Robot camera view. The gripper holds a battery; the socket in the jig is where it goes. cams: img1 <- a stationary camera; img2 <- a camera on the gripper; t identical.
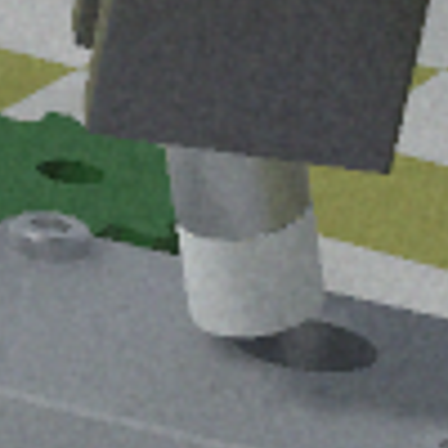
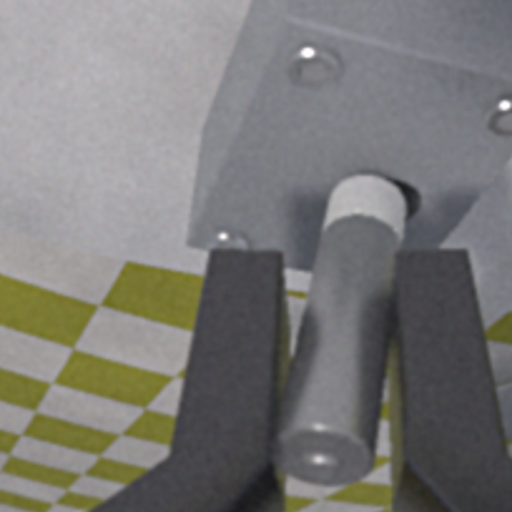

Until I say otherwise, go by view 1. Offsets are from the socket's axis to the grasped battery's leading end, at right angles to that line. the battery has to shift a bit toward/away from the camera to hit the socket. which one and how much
away, 2.8 mm
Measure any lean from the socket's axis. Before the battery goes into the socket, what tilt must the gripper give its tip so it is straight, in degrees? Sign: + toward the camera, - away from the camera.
+10°
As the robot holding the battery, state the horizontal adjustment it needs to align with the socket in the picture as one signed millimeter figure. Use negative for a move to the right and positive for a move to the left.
-4.0 mm
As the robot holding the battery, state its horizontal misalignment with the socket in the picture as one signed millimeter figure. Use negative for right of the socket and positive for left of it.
+4.0 mm
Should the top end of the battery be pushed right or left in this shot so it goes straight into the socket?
Right.
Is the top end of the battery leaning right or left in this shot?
Left.
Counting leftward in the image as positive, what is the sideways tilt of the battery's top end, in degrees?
16°
